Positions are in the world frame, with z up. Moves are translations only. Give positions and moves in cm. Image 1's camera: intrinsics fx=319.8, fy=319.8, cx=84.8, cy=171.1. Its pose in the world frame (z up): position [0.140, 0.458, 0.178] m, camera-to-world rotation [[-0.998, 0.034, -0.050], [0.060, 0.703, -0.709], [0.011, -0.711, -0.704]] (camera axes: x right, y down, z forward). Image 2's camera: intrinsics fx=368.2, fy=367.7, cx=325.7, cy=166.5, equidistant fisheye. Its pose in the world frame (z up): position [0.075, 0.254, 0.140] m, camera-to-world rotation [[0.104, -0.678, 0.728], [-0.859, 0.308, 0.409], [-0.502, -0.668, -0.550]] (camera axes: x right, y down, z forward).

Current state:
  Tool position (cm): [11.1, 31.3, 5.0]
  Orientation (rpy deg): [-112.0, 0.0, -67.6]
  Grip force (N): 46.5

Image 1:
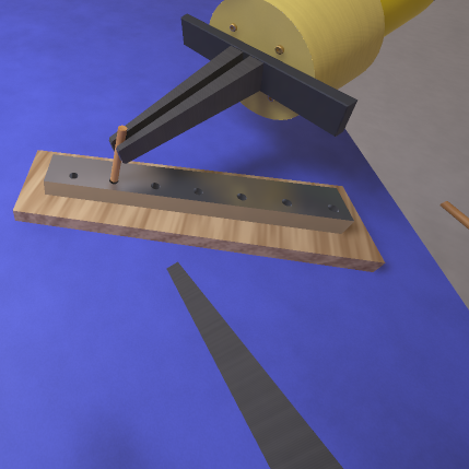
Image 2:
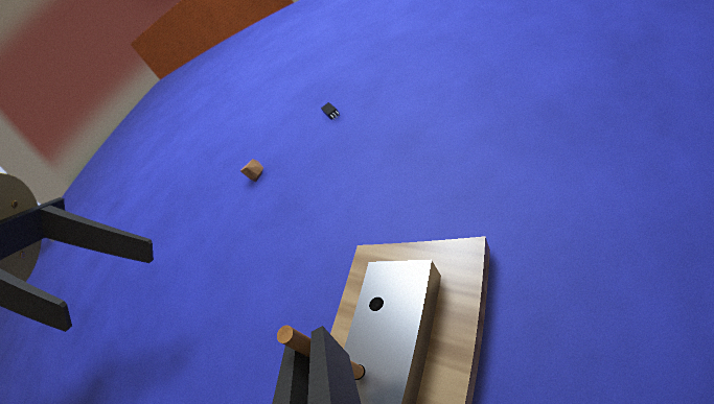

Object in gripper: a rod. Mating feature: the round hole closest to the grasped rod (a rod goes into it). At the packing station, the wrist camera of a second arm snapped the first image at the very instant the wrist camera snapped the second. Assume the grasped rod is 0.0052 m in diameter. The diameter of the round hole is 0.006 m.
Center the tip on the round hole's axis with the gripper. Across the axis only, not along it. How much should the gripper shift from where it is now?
[0.0, 0.0, 0.0]
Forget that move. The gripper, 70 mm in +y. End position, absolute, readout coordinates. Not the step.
[11.1, 38.3, 5.0]
